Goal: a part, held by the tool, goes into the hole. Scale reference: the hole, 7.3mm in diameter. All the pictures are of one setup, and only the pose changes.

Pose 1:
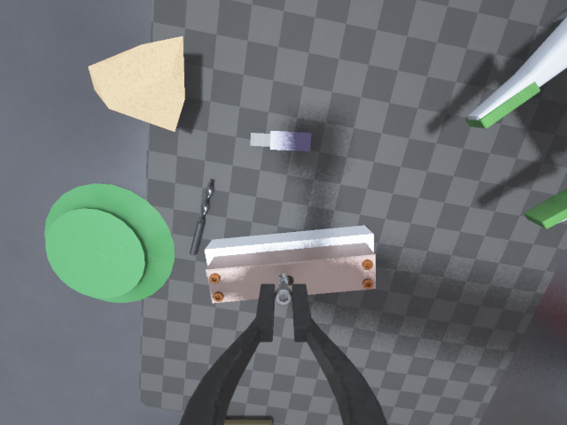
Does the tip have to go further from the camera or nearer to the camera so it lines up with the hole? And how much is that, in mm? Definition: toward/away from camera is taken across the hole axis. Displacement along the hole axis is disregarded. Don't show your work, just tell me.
2.4 mm further
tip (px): (283, 277)

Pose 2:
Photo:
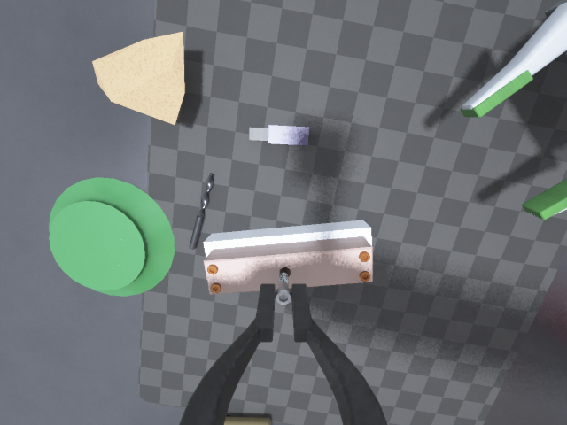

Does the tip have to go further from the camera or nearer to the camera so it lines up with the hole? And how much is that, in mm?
1.5 mm nearer
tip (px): (283, 276)

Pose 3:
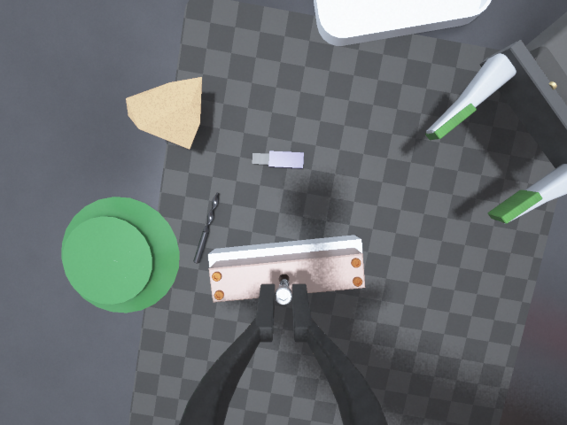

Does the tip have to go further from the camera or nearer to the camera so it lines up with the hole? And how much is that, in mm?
2.1 mm further
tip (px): (284, 283)

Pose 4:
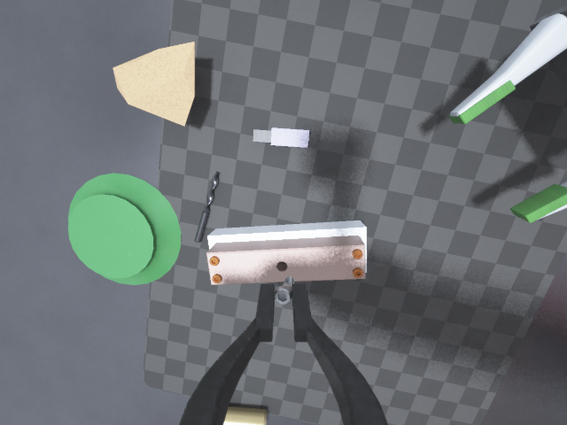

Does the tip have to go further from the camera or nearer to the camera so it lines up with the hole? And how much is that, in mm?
3.2 mm nearer
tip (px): (289, 280)

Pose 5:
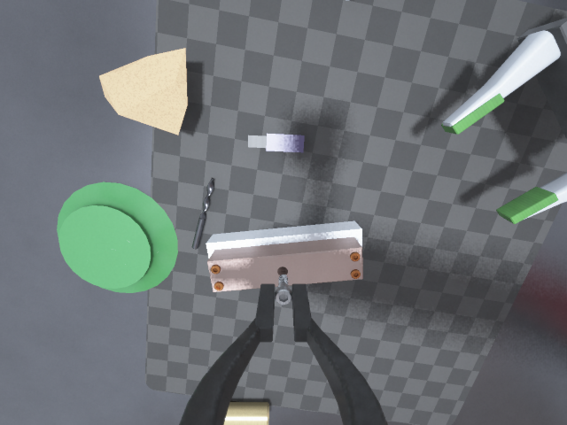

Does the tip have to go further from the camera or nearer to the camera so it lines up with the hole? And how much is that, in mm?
3.6 mm further
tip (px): (283, 278)

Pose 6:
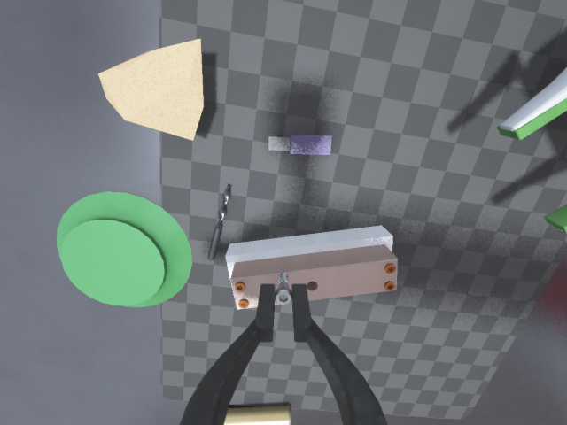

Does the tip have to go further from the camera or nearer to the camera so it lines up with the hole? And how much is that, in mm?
10.7 mm further
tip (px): (283, 276)

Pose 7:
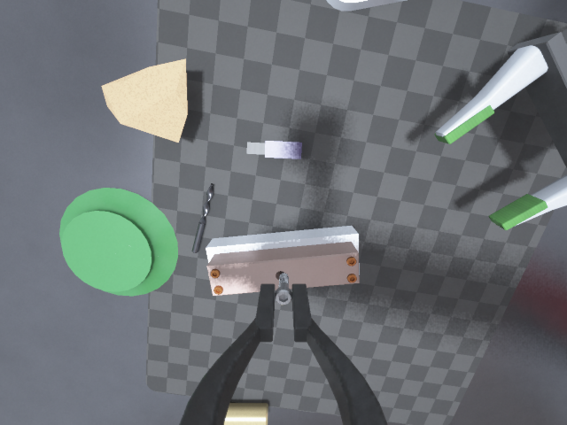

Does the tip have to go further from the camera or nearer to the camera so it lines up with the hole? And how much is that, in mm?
9.4 mm further
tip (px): (284, 276)

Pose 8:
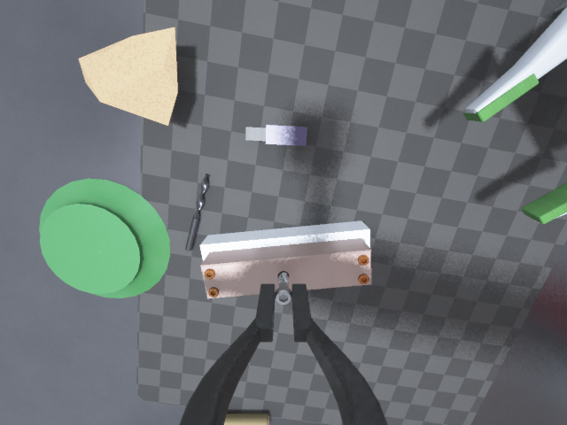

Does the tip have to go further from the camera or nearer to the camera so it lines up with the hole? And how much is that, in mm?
0.0 mm
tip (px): (283, 276)
